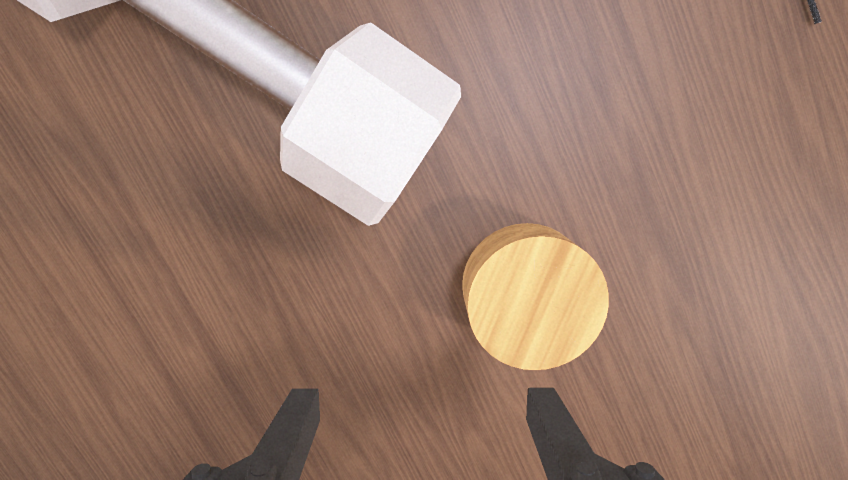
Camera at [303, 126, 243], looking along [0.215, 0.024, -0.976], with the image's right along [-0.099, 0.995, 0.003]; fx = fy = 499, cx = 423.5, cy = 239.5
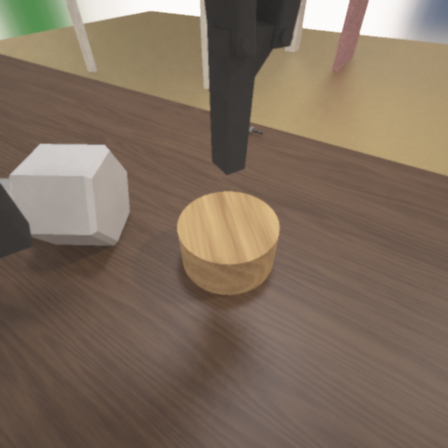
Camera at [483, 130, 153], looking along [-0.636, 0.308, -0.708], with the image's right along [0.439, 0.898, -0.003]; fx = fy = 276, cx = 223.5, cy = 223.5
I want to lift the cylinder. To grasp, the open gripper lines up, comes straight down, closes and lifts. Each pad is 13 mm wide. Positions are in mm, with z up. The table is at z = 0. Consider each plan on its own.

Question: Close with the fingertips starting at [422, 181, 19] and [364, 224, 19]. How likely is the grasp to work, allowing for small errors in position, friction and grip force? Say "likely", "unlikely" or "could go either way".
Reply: could go either way

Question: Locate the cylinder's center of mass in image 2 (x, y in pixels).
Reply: [228, 240]

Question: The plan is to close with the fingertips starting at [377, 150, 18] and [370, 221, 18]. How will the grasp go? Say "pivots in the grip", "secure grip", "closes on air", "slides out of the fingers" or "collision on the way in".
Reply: secure grip

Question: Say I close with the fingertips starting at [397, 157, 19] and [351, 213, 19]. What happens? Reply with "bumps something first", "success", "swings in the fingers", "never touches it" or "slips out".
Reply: success

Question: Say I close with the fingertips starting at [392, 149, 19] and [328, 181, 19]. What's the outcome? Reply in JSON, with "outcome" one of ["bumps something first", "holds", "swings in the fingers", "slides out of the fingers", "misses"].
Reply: {"outcome": "slides out of the fingers"}

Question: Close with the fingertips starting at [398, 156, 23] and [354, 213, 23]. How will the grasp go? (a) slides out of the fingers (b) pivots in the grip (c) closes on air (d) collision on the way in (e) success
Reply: e

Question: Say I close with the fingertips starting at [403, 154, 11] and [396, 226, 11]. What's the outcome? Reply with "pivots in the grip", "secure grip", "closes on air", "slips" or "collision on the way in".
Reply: slips

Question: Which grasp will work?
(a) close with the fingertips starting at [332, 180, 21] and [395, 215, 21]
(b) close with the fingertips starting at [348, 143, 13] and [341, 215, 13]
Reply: (a)

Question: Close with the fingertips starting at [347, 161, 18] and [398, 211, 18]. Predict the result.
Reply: It's held firmly, and lifts cleanly.

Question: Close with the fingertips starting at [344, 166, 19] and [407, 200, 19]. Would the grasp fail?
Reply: No
